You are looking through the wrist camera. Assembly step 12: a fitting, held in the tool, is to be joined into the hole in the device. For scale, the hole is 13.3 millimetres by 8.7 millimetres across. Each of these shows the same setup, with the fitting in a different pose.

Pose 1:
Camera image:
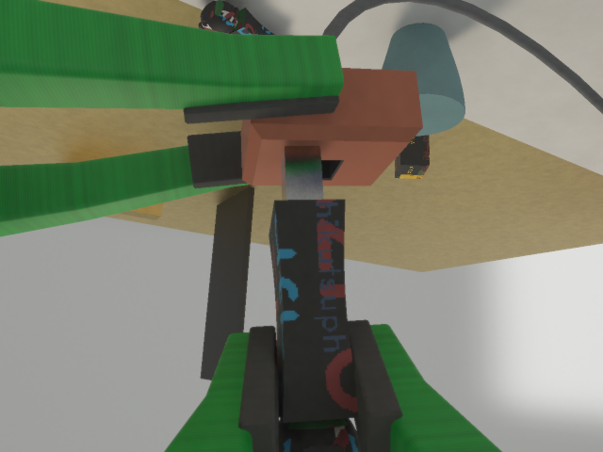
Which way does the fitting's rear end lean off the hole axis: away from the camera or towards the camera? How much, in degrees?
towards, 1°

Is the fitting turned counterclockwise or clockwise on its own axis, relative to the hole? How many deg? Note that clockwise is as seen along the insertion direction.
counterclockwise, 3°

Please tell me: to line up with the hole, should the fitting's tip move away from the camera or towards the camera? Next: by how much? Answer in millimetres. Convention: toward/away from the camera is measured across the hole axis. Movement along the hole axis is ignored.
away, 10.8 mm

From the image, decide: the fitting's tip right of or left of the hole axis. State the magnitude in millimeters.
left, 4.6 mm

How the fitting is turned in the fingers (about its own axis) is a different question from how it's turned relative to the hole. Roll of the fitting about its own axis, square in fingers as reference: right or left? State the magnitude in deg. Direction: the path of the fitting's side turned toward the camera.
right, 5°

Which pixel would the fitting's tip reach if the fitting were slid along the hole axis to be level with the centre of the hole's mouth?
(299, 155)

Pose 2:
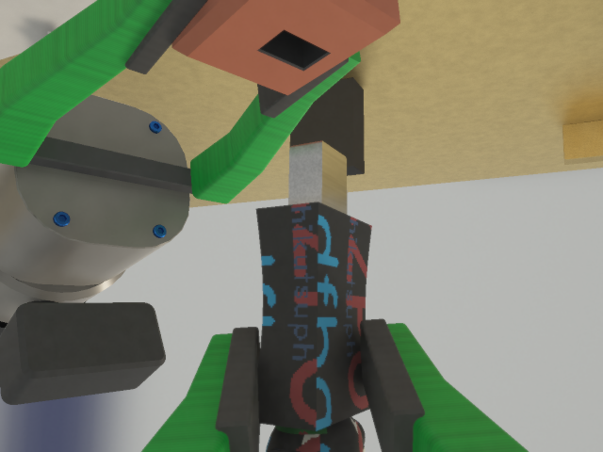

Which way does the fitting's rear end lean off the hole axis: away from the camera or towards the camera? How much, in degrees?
away, 4°

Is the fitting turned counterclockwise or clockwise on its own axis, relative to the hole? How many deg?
clockwise, 19°

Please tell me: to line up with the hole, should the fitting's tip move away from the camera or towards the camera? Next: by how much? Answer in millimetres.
towards, 4.0 mm

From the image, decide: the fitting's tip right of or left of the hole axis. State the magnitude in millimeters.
right, 4.2 mm

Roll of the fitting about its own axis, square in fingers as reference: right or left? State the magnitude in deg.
left, 30°

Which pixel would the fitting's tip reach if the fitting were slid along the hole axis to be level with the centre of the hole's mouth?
(313, 60)

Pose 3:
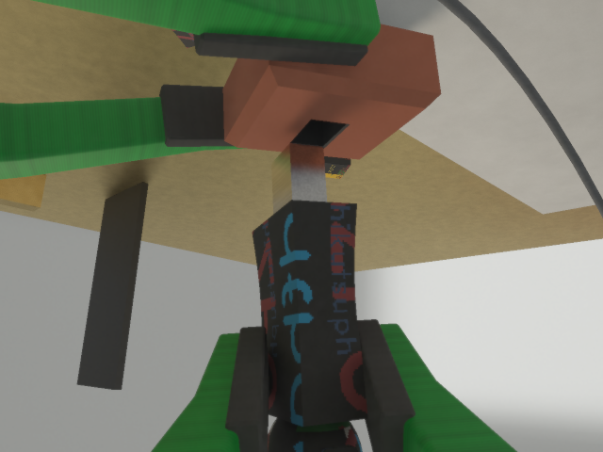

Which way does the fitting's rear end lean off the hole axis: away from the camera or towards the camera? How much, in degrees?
away, 1°

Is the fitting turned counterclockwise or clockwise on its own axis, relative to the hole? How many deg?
counterclockwise, 1°

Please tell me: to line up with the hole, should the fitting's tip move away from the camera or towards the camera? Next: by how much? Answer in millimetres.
away, 0.4 mm

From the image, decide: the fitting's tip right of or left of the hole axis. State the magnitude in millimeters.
left, 5.3 mm

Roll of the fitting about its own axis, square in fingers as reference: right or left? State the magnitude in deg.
right, 20°

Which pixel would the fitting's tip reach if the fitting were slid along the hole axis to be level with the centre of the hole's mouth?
(295, 135)

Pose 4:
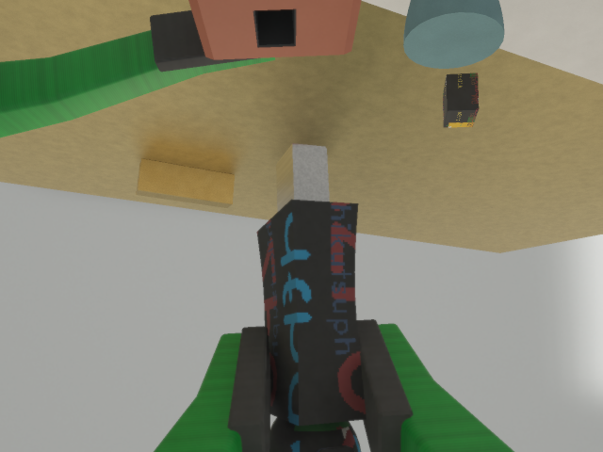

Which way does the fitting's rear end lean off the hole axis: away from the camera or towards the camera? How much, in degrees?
0°

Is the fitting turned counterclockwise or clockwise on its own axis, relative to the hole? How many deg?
clockwise, 18°

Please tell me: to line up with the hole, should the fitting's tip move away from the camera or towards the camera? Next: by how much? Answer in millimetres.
towards, 4.5 mm

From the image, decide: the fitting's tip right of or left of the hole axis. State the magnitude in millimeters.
right, 4.0 mm

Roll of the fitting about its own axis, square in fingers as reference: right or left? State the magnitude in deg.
right, 18°

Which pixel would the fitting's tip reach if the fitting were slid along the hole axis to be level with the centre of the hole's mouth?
(293, 40)
